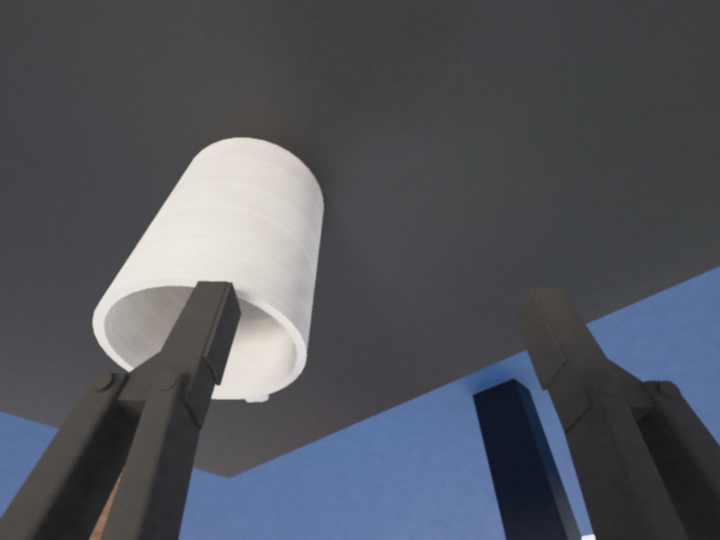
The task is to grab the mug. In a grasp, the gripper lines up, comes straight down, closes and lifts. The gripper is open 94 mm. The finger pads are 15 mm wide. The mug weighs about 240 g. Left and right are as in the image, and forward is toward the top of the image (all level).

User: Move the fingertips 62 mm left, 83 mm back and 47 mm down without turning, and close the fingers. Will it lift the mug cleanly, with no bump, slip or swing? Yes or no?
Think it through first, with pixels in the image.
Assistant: Open fingertips: (179, 335) and (345, 337)
Their height above the table: 57 mm
Way in: clear.
The fingers overlap it by 33 mm from their tips.
Width at the pads: 13 mm
Once gripped, the pads press on it head-on.
Weight: about 240 g
Center of mass: (242, 261), 49 mm horizontally from the middle of where it's gripped
The pads can hold that.
Answer: Yes
